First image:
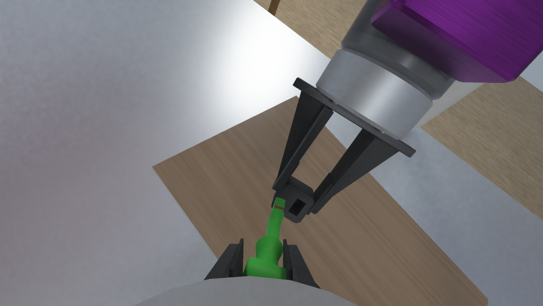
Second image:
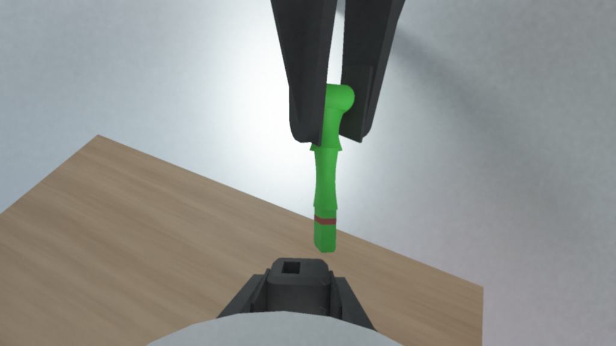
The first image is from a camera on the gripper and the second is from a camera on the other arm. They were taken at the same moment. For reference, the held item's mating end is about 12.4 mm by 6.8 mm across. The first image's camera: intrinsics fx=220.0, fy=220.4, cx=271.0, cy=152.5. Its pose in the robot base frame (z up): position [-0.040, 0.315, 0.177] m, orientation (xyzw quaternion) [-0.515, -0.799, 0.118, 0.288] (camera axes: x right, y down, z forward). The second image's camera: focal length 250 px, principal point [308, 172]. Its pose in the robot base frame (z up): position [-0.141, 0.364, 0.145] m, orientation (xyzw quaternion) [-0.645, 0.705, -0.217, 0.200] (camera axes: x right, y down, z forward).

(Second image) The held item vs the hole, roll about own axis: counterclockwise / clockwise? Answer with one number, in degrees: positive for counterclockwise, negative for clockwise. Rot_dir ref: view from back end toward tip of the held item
13
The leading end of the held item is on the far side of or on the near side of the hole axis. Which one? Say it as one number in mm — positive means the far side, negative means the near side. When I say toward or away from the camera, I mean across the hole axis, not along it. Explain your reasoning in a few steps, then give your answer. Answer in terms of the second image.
The second image: tip at [324, 249], hole at [291, 267]
The first image: tip at [278, 204], hole at [297, 207]
Let g be the gap along the axis, d the offset away from the second image's camera, and s the offset to the right in the second image
s ≈ 14.6 mm
In the second image it looks 7.8 mm out along the axis: 0.93 g + 0.37 d - 0.02 s = 7.8
In the first image it looks -1.0 mm out along the axis: 0.5 g + 0.75 d - 0.42 s = -1.0
Solving: g = 8.1 mm, d = 1.4 mm
Answer: 1.4
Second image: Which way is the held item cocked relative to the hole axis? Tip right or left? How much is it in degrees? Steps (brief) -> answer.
Tip at [324, 249]
50 mm back along its center line: [325, 139]
If it were straight, that would be at [328, 139]
The difference has a component of 2.0 px left
At about 2.21 px/mm, that's 2.0 / 2.21 = 0.9 mm
Its back end leans asin(0.9 / 50) = 1° that way, so its tip points right
Answer: right, 1 degree
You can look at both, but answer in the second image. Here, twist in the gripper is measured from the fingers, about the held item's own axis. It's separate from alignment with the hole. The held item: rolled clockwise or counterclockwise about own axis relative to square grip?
clockwise
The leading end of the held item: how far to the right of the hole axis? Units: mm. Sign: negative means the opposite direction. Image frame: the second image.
14.6
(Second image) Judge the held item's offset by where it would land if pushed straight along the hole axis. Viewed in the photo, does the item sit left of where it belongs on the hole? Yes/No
No
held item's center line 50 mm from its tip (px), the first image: [267, 256]
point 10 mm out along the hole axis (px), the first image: [296, 214]
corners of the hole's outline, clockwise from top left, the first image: [297, 198], [306, 203], [296, 216], [288, 211]
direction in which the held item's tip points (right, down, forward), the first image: [0.14, -0.32, 0.94]
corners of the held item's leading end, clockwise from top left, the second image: [315, 246], [326, 245], [334, 252], [321, 253]
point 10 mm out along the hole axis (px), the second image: [292, 245]
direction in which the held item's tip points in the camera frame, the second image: [-0.02, 1.00, -0.01]
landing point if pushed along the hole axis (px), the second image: [323, 267]
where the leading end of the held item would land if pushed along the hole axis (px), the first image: [279, 198]
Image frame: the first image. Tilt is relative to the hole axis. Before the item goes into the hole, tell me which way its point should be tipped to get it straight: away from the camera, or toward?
Away
